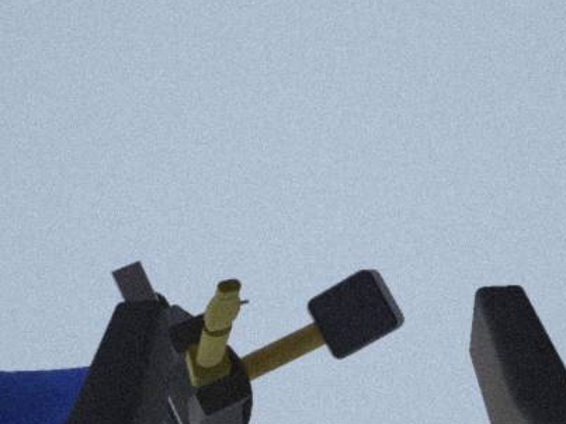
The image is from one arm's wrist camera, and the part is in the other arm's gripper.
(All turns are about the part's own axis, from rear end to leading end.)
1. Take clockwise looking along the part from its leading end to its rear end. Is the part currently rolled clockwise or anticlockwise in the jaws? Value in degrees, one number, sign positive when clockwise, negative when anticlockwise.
12
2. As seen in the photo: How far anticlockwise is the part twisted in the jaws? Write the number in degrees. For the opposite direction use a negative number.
-12
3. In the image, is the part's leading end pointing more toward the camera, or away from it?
toward
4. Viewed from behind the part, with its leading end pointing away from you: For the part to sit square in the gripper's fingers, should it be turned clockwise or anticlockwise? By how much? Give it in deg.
clockwise, 12°
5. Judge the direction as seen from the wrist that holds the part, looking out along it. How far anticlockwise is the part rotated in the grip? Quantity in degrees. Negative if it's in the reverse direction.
12
